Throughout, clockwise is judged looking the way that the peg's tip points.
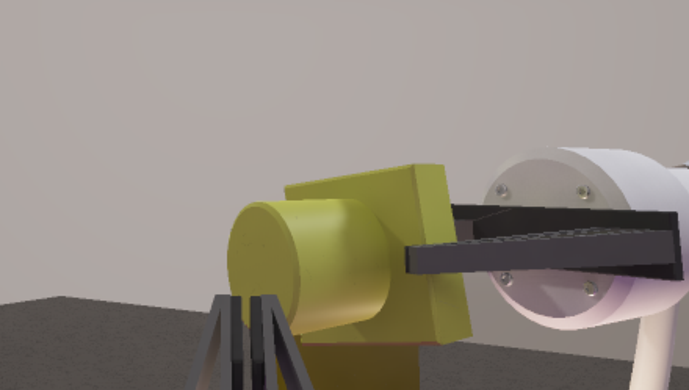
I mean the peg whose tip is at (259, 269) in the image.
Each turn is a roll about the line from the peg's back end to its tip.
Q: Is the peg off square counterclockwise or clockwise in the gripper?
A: clockwise
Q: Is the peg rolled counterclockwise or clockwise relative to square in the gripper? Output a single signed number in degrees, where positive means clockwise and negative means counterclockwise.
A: +8
